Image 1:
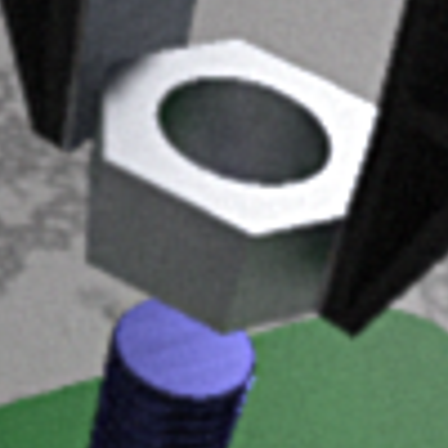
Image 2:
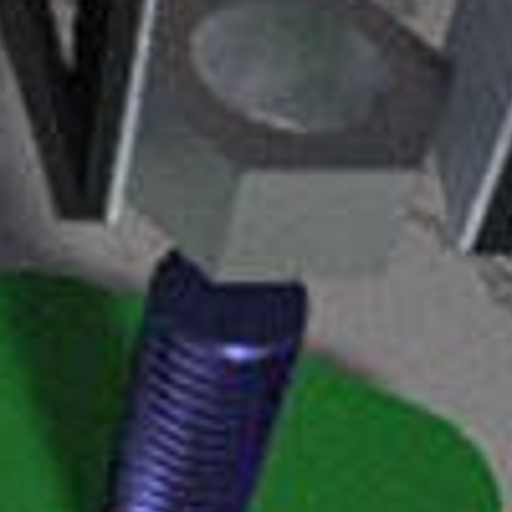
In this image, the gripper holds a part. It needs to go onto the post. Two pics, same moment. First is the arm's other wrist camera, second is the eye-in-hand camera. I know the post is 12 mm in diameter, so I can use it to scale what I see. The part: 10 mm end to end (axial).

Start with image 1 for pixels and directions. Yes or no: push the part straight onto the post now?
Yes. It's lined up and straight, so guide it straight on.
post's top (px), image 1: (185, 344)
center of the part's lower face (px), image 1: (216, 233)
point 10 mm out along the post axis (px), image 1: (209, 255)
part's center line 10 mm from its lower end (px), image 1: (244, 131)
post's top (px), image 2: (231, 291)
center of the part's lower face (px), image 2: (263, 175)
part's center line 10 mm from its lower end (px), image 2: (291, 65)
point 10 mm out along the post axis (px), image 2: (257, 195)
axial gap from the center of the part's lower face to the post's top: 12.1 mm
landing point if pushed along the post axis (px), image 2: (231, 293)
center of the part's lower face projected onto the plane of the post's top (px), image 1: (186, 343)
